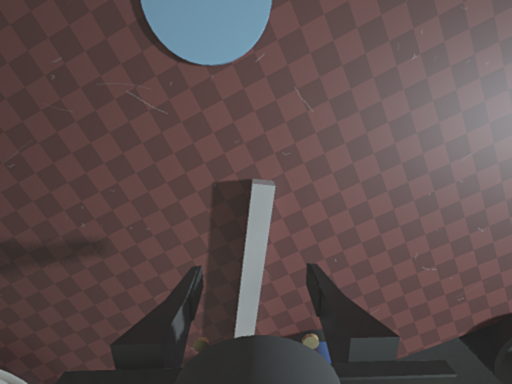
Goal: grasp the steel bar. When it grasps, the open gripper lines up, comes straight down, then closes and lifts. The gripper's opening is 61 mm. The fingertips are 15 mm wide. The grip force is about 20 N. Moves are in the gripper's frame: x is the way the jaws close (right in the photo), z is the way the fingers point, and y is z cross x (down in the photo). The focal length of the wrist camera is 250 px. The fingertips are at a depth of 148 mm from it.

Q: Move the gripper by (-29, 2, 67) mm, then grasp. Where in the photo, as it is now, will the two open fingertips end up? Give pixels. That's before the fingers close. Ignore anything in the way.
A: (183, 231) and (255, 229)

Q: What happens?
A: A finger hits the steel bar on the way in.

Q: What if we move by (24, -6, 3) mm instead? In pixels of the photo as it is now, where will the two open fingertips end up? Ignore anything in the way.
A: (244, 262) and (346, 260)

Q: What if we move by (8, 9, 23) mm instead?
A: (222, 265) and (310, 263)
